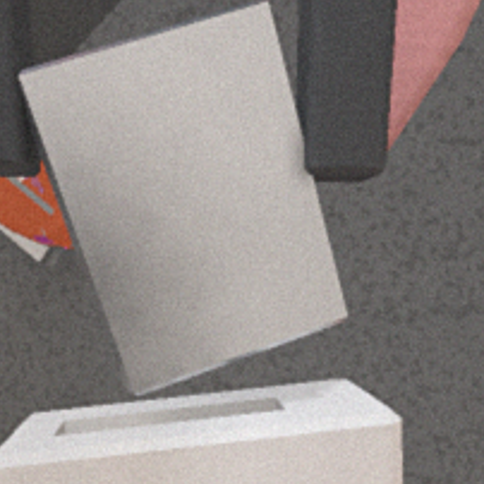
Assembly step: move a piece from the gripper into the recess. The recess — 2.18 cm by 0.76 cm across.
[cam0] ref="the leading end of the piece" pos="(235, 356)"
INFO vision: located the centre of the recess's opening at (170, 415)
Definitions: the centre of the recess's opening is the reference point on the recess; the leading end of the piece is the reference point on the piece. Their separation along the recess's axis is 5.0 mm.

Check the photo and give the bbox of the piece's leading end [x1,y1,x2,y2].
[126, 320, 348, 397]
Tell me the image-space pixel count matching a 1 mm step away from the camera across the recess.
1.9
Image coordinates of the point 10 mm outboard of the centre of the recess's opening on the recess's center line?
(156, 308)
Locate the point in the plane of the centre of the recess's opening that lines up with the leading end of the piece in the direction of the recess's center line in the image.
(240, 409)
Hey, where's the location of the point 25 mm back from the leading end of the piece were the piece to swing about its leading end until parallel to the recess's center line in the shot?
(205, 47)
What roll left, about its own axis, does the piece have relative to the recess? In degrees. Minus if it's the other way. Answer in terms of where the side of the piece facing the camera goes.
-11
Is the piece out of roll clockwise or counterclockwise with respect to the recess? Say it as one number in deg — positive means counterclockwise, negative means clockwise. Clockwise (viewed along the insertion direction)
11
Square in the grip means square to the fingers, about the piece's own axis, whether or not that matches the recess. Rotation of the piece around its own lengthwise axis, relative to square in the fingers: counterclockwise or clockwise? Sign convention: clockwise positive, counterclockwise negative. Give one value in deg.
-11
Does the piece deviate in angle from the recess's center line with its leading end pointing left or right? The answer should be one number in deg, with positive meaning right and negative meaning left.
12
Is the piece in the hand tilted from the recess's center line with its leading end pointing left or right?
Right
